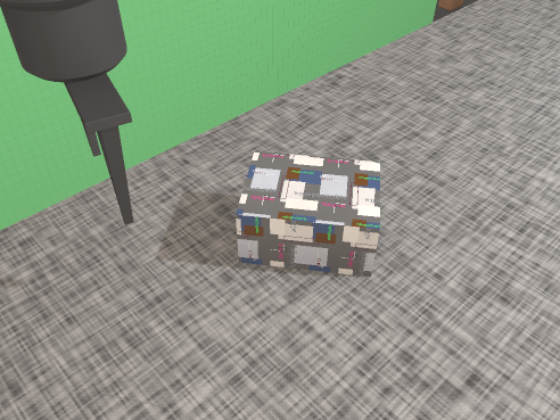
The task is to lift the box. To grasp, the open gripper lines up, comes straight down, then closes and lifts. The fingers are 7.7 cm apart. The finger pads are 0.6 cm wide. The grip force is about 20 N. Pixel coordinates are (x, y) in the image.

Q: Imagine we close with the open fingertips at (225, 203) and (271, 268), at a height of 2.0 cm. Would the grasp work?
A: No
